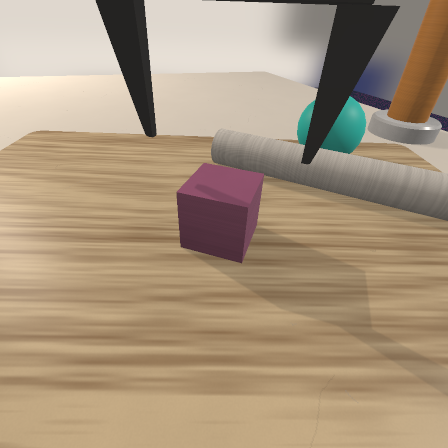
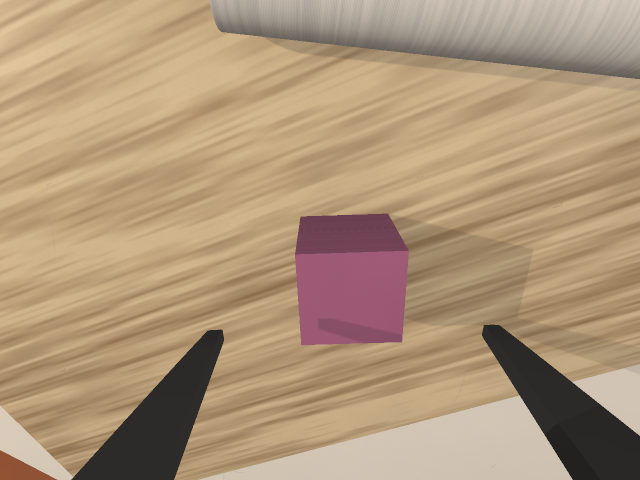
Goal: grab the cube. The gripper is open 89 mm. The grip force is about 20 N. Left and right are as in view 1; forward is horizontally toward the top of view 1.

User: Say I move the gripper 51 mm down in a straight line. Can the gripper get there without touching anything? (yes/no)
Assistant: yes
